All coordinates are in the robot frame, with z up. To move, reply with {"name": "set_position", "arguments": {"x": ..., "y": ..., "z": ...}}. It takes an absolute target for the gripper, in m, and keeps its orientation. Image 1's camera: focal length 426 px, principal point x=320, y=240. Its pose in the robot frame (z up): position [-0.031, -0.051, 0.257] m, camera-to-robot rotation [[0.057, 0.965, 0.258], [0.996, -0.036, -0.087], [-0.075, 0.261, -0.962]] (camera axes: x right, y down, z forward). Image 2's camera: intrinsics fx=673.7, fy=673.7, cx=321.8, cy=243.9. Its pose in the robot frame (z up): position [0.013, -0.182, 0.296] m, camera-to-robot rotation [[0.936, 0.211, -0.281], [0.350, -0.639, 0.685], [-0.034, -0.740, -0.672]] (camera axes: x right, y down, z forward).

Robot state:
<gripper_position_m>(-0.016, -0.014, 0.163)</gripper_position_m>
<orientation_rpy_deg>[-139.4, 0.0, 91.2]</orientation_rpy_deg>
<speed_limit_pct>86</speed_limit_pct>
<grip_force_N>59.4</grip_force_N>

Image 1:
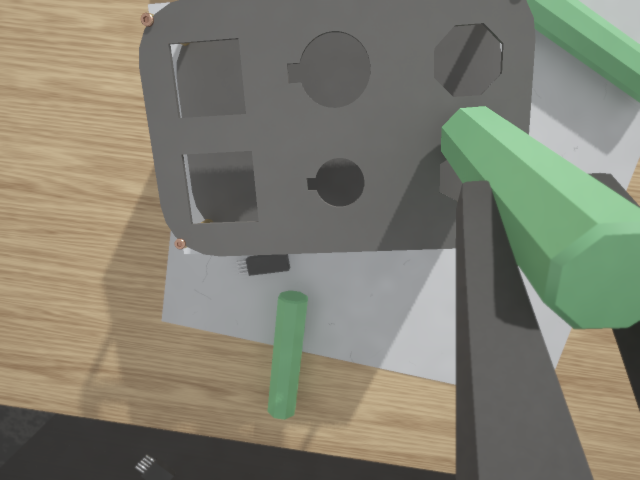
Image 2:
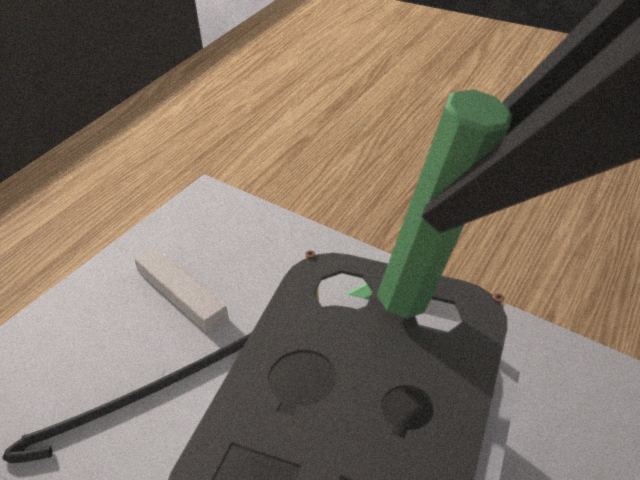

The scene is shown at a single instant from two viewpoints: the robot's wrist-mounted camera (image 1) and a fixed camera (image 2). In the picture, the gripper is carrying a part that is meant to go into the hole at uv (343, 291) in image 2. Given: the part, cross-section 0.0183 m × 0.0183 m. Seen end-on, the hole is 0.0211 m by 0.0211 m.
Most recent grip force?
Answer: 59.4 N

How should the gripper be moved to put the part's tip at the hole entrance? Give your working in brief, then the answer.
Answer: Now at (-0.016, -0.014, 0.163)
Move by (-0.023, 0.000, -0.003)
x: -0.016 - 0.023 = -0.039
y: -0.014 + 0.000 = -0.014
z: 0.163 - 0.003 = 0.160
Final answer: {"name": "set_position", "arguments": {"x": -0.039, "y": -0.014, "z": 0.160}}

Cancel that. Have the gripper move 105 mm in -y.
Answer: {"name": "set_position", "arguments": {"x": -0.016, "y": -0.119, "z": 0.163}}
